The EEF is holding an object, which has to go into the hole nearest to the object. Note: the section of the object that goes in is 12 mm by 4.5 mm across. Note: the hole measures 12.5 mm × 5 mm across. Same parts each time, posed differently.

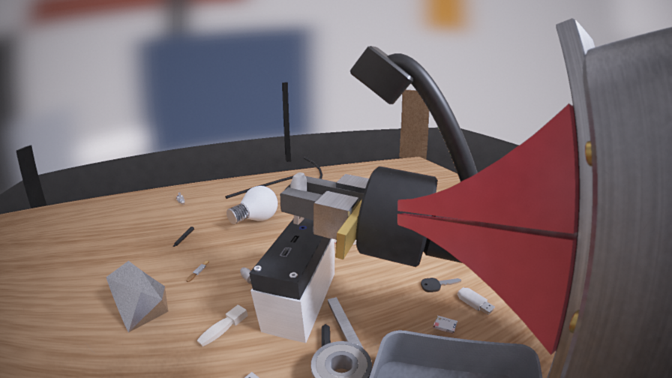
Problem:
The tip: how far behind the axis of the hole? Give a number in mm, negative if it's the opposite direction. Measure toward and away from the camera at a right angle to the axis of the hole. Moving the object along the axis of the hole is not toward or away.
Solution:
-5

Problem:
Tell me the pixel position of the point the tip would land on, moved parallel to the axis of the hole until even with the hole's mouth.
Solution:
(300, 241)

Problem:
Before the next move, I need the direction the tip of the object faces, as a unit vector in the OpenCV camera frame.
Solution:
[-0.05, 0.91, 0.41]

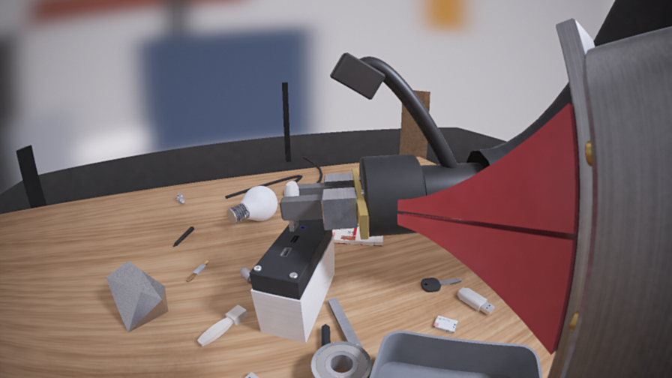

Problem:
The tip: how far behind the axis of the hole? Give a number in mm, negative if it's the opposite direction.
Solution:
0

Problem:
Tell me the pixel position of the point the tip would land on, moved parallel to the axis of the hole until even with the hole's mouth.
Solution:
(295, 238)

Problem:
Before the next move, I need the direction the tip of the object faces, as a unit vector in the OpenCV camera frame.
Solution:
[0.01, 0.93, 0.37]

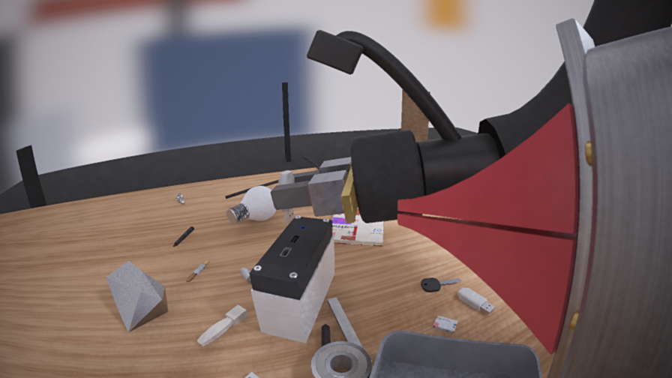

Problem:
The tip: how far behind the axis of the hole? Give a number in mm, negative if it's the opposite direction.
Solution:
-4

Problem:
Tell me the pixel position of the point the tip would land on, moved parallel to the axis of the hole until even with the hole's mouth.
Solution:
(291, 241)

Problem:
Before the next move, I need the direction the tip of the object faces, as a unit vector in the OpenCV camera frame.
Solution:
[0.01, 0.95, 0.32]

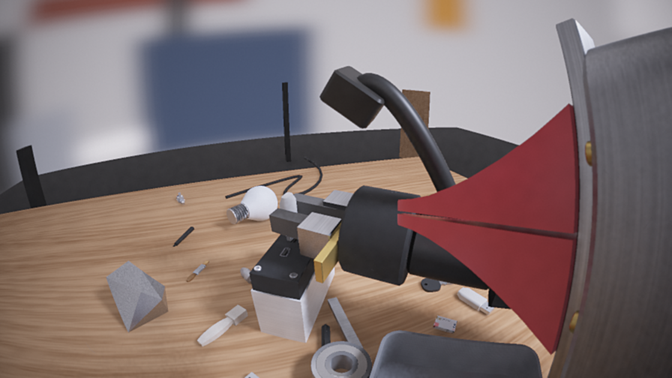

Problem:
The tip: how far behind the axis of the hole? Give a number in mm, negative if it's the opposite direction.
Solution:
-2

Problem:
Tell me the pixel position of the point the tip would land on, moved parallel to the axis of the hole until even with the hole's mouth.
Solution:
(292, 240)

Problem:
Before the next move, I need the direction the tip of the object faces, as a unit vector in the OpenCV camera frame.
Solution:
[0.03, 0.89, 0.45]

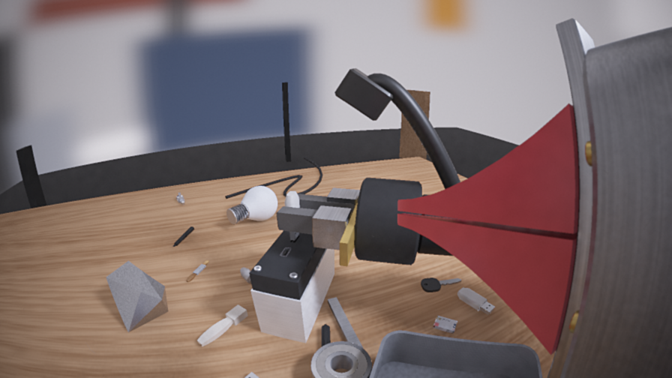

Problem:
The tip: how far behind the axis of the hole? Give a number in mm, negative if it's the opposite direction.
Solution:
0

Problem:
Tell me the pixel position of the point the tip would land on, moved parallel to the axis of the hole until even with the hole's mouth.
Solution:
(294, 238)

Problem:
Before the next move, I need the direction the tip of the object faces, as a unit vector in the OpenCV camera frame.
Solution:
[0.01, 0.93, 0.36]

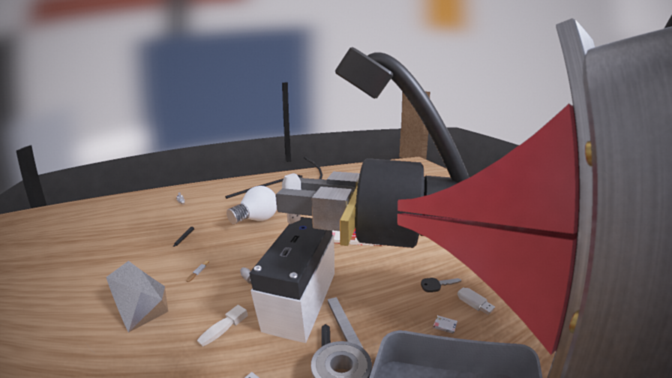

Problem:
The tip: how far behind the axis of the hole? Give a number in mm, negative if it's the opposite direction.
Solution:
+1

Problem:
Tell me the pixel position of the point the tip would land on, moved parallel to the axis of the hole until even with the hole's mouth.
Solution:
(295, 238)

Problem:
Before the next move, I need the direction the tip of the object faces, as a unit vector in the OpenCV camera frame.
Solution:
[0.01, 0.93, 0.36]

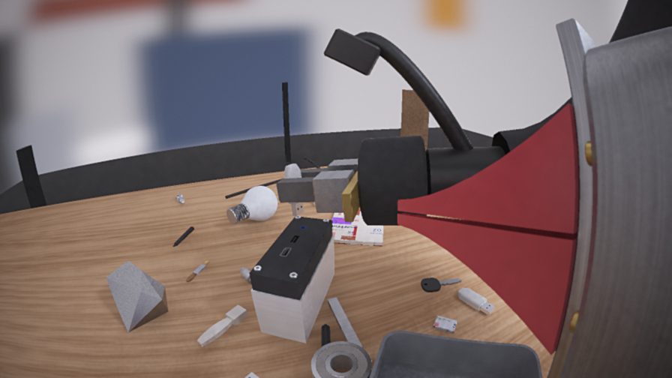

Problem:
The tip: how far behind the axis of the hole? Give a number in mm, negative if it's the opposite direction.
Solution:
-2

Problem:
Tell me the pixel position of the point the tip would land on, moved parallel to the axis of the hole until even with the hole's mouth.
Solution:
(300, 239)

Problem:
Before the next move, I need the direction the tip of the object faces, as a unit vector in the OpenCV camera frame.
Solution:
[0.11, 0.95, 0.29]

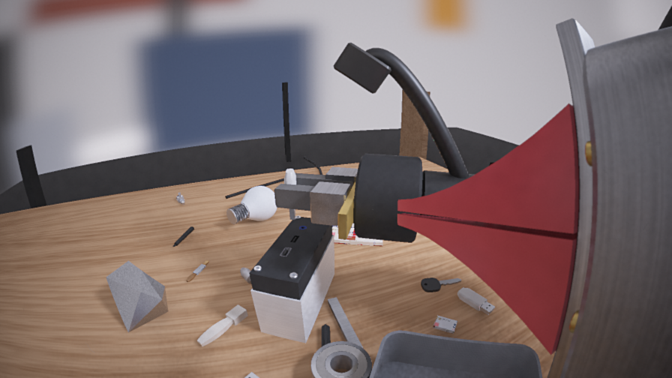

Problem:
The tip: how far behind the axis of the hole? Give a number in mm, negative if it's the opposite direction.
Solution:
+4

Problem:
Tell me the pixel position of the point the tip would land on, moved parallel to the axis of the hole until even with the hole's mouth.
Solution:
(294, 237)

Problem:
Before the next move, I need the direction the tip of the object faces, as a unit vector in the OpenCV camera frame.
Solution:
[0.01, 0.93, 0.36]
